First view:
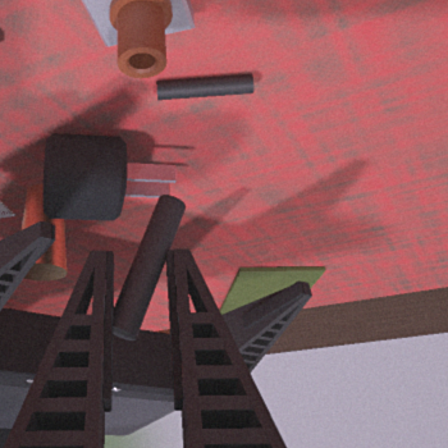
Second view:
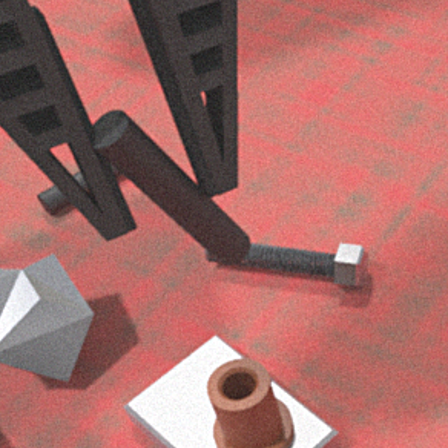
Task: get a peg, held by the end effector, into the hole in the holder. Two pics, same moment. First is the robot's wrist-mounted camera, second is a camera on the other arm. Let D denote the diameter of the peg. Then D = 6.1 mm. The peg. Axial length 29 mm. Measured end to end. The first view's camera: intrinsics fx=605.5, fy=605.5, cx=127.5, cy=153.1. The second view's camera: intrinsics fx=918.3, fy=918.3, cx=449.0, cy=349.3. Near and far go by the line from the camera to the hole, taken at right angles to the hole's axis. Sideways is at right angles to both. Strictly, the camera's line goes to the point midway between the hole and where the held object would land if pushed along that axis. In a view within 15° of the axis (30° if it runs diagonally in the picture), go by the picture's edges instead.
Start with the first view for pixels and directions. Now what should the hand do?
Swing the peg's back end 22° to the right and 4° away from the viewer, pivoting on its tip. Shift the peg 5 mm to the left and 3 mm toward the viewer. Then slide it straight in.
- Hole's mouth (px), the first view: (142, 63)
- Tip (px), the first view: (172, 202)
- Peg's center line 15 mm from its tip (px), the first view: (147, 265)
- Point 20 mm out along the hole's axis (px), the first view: (144, 135)
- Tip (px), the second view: (233, 248)
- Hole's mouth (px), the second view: (238, 383)
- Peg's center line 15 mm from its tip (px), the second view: (174, 192)
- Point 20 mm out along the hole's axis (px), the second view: (214, 315)
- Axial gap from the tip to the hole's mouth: 35 mm
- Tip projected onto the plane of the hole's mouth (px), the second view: (271, 379)
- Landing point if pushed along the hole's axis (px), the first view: (165, 69)
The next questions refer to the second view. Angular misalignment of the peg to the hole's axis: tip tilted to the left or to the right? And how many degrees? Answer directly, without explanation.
22° right
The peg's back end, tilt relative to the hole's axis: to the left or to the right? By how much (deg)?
22° left
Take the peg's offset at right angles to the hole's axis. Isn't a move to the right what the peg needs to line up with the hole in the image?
No
